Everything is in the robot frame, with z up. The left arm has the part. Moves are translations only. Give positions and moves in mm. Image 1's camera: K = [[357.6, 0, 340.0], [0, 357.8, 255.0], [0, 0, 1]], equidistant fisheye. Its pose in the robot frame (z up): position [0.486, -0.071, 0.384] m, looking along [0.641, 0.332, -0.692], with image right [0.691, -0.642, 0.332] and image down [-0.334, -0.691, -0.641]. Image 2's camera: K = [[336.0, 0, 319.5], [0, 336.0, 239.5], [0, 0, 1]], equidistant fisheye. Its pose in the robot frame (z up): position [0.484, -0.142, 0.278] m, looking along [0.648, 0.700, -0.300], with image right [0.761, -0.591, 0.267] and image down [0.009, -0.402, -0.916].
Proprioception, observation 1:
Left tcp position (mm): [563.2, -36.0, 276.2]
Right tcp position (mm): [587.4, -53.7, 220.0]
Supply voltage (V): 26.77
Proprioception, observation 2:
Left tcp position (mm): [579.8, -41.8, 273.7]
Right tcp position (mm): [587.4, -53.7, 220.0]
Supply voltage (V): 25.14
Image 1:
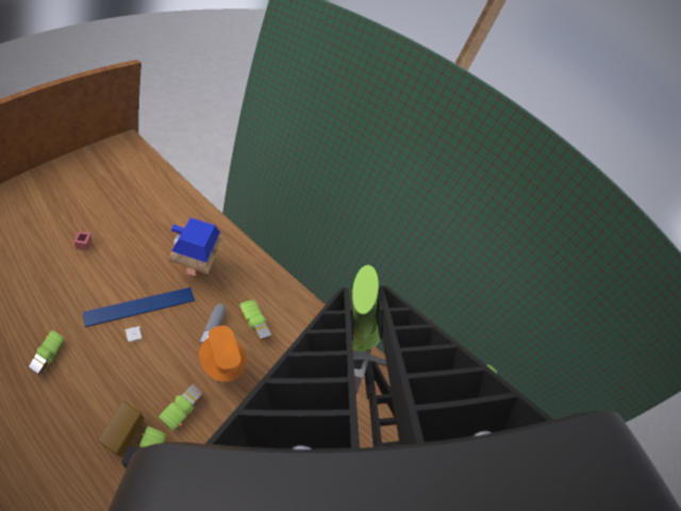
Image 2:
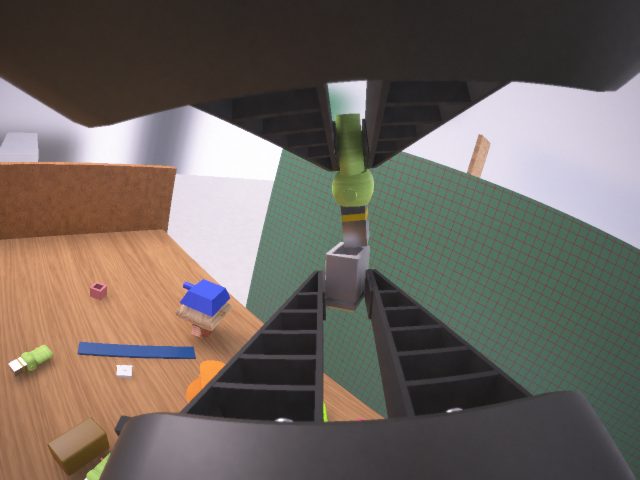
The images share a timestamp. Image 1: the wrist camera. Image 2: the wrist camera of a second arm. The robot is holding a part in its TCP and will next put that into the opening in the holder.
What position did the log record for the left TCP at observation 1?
[563.2, -36.0, 276.2]
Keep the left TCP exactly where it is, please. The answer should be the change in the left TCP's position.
[0.0, 0.0, 0.0]
